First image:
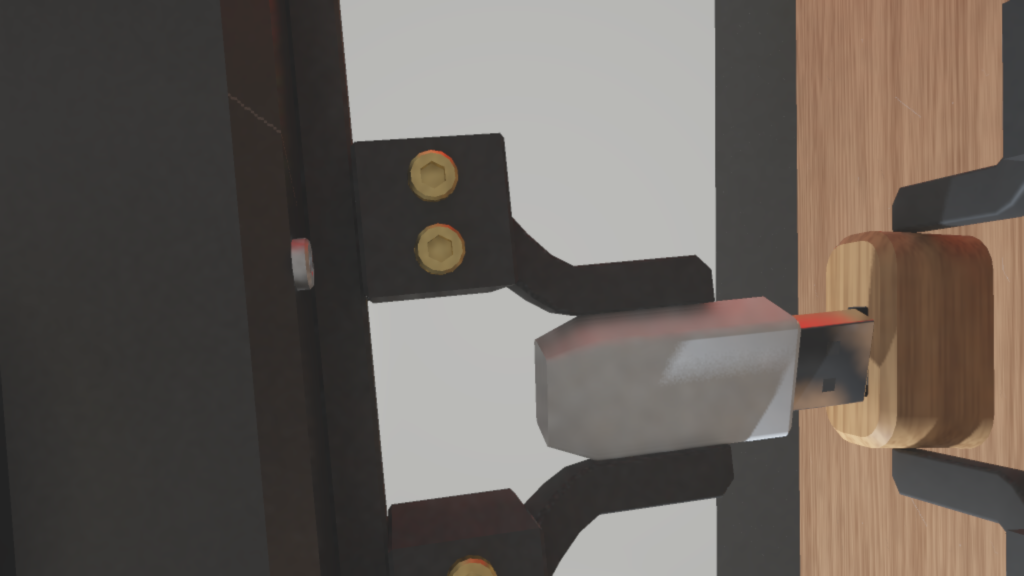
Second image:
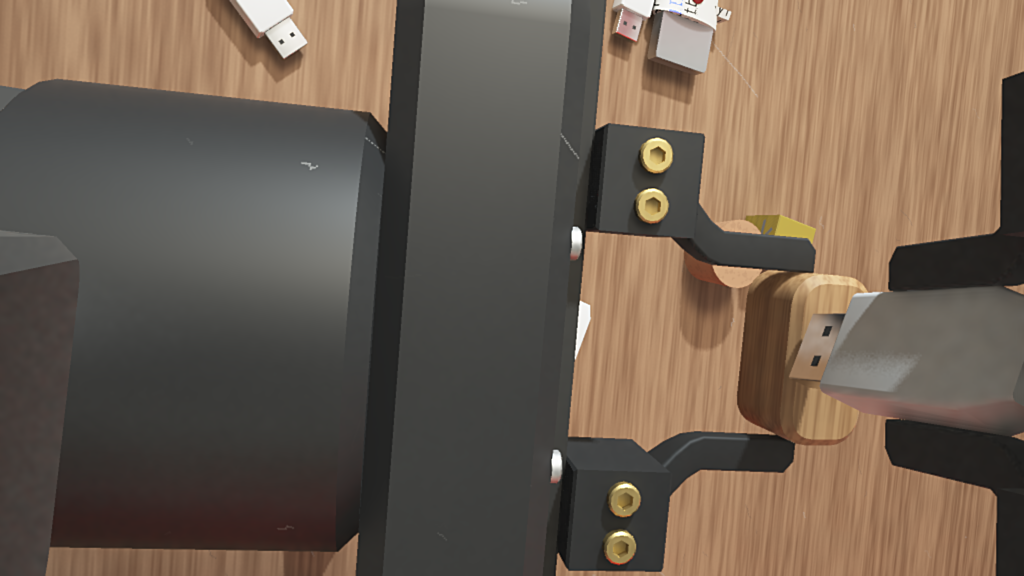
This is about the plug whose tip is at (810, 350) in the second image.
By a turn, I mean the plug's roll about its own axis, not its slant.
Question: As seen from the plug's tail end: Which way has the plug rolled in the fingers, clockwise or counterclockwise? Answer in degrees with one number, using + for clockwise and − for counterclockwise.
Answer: 22
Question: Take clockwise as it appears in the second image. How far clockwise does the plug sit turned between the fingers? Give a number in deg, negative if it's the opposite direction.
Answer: 22
